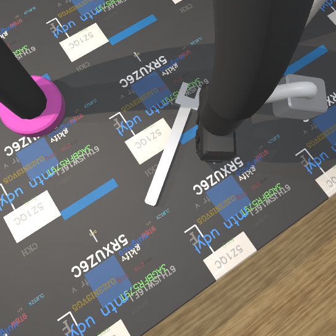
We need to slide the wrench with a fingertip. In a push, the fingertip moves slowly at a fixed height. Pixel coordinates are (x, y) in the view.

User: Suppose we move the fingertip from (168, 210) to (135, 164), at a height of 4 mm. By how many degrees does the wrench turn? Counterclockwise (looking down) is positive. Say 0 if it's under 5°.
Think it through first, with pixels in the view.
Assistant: In the view, it goes mostly up.
The center of mass is at (174, 137).
The push's line passes left of the center of mass.
Pushing up, left of the center of mass, turns it clockwise.
Answer: -31
